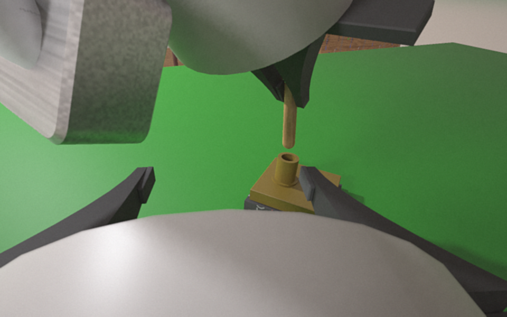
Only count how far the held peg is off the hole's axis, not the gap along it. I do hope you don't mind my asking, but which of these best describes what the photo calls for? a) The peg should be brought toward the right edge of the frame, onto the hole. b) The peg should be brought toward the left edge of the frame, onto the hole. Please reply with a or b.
a

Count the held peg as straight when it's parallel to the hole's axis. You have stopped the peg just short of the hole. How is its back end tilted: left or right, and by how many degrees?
Left, 6°

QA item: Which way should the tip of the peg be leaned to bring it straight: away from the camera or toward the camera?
The tip should be leaned 4° away from the camera.

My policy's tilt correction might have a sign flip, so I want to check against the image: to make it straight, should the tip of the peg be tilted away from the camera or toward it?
The tip should be tilted away from the camera.
